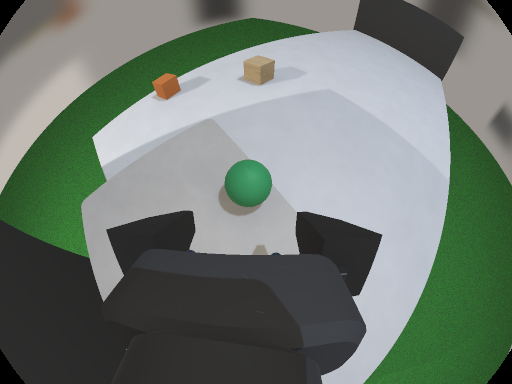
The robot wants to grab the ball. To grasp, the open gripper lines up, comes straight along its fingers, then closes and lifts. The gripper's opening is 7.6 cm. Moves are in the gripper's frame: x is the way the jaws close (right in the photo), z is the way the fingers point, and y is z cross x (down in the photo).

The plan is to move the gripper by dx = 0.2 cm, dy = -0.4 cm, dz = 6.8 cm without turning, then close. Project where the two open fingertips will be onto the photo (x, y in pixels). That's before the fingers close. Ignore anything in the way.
[215, 189] and [286, 190]

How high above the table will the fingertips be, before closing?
2.8 cm

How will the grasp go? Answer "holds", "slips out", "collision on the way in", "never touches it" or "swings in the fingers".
holds

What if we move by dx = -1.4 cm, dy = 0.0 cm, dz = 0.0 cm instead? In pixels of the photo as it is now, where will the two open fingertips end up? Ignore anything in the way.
[177, 220] and [277, 222]

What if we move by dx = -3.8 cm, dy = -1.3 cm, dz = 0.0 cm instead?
[149, 203] and [243, 205]

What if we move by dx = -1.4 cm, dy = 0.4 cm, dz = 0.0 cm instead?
[178, 224] and [276, 227]

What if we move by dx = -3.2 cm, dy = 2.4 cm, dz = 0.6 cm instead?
[166, 241] and [252, 245]

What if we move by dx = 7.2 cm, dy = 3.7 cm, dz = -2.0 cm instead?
[290, 278] and [376, 268]

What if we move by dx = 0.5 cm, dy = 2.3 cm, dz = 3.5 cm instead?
[213, 226] and [292, 226]

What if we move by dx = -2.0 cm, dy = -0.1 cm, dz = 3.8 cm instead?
[187, 201] and [267, 202]

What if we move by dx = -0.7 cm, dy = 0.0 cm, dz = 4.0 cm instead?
[200, 202] and [280, 202]
